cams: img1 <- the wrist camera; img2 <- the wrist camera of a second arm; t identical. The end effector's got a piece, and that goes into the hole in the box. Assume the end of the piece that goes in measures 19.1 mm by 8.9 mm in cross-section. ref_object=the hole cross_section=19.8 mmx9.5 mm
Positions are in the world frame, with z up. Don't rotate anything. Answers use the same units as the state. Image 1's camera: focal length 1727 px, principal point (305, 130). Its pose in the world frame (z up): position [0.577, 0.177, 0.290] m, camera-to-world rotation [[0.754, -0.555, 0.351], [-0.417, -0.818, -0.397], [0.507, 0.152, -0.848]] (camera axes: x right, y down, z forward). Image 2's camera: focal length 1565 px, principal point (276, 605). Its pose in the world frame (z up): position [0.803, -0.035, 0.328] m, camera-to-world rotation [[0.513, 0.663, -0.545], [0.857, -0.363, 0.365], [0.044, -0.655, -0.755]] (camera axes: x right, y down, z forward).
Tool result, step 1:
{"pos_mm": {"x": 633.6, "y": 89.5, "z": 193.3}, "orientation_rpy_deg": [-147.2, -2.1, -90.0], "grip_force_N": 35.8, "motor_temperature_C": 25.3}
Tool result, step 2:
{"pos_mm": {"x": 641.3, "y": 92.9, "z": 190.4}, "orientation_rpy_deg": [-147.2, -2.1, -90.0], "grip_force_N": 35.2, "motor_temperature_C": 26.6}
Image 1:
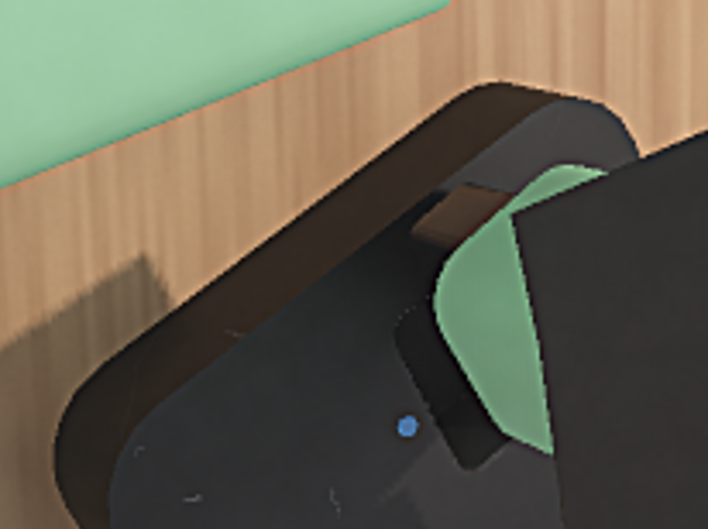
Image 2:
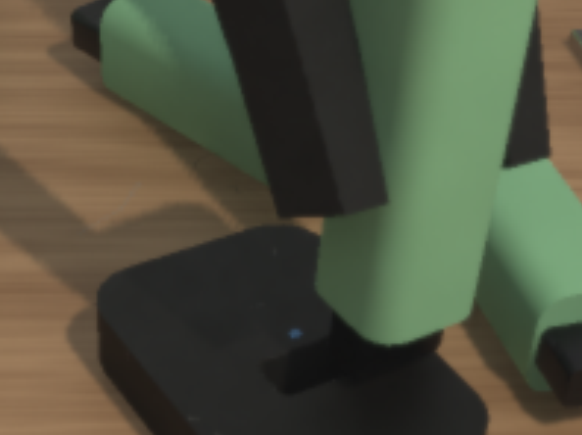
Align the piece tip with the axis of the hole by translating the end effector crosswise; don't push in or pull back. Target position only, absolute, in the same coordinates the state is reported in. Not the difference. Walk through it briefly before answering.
Now at {"x": 641.3, "y": 92.9, "z": 190.4}
Move by {"x": -4.9, "y": -9.5, "z": 0.0}
x: 641.3 - 4.9 = 636.4
y: 92.9 - 9.5 = 83.4
z: 190.4 + 0.0 = 190.4
Answer: {"x": 636.4, "y": 83.4, "z": 190.4}

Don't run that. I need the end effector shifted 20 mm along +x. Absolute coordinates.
{"x": 661.3, "y": 92.9, "z": 190.4}

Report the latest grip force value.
35.2 N
